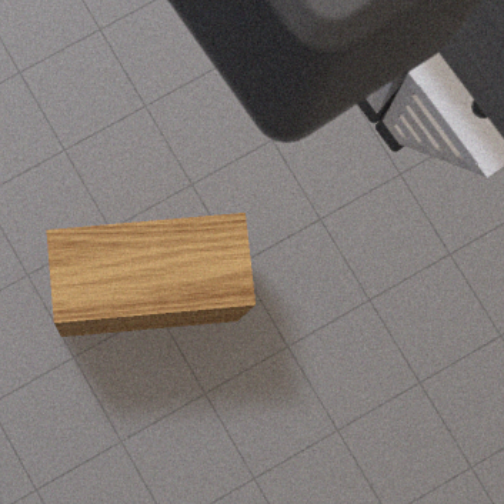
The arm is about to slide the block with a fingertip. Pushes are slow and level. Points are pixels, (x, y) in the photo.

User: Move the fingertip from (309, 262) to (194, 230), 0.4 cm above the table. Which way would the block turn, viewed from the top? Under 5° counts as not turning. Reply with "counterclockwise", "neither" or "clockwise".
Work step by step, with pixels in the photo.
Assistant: In the photo, it goes mostly left.
The center of mass is at (147, 278). Projected to the push's height, it's at (145, 286).
The push's line passes above the center of mass.
Pushing left, above the center of mass, turns it counterclockwise.
Answer: counterclockwise
